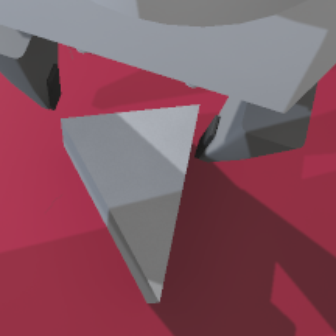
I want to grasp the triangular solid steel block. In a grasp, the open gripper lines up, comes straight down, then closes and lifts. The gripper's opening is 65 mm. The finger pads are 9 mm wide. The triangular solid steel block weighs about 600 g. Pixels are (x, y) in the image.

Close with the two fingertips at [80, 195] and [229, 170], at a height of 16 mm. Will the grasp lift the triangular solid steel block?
Yes.
